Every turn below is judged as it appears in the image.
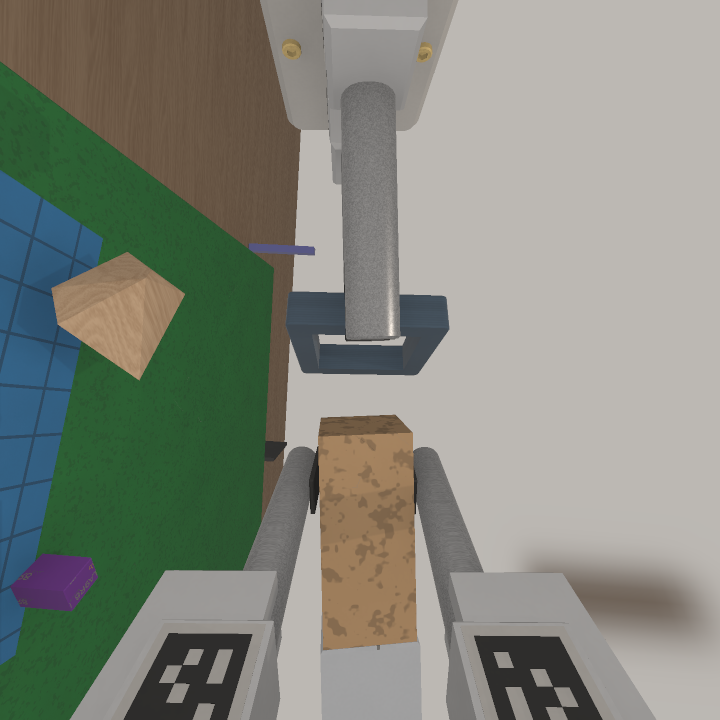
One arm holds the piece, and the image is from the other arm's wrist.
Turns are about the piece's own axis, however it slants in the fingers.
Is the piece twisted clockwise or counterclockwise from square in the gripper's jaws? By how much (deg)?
0.5° counterclockwise
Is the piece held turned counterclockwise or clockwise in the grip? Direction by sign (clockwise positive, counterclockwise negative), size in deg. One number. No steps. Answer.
-0.5
